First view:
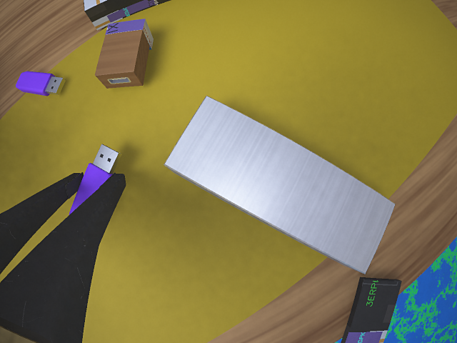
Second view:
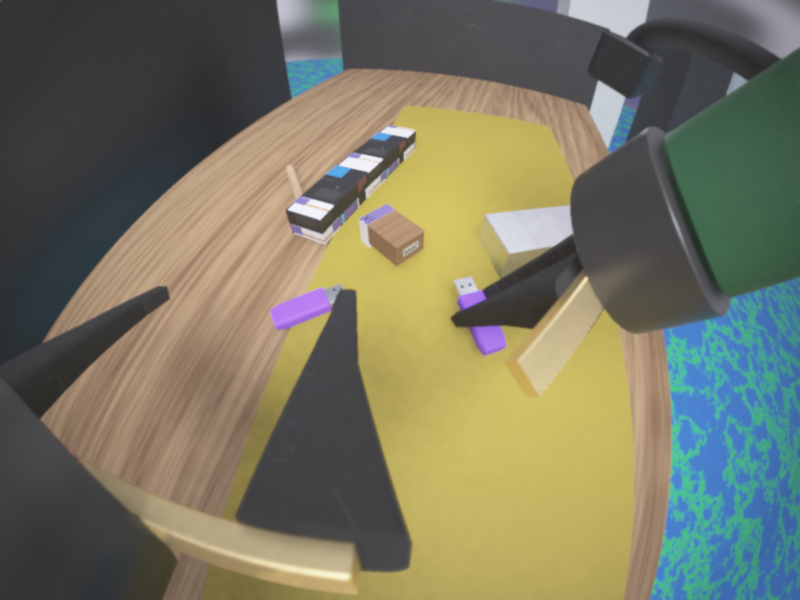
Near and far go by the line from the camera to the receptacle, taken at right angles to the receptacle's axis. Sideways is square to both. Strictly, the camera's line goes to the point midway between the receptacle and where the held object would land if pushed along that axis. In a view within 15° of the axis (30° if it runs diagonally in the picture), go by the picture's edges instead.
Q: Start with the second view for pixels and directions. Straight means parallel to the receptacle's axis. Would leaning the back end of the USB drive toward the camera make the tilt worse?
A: Yes
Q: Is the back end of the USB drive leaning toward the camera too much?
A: Yes
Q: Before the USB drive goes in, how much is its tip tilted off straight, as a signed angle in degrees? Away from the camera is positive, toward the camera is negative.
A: +11°
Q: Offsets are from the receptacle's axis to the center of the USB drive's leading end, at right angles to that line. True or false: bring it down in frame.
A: True
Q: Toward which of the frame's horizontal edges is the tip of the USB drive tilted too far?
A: Toward the top edge
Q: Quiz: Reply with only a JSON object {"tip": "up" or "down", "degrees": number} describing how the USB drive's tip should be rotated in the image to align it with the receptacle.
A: {"tip": "down", "degrees": 23}
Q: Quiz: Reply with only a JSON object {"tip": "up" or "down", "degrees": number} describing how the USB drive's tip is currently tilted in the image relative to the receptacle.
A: {"tip": "up", "degrees": 23}
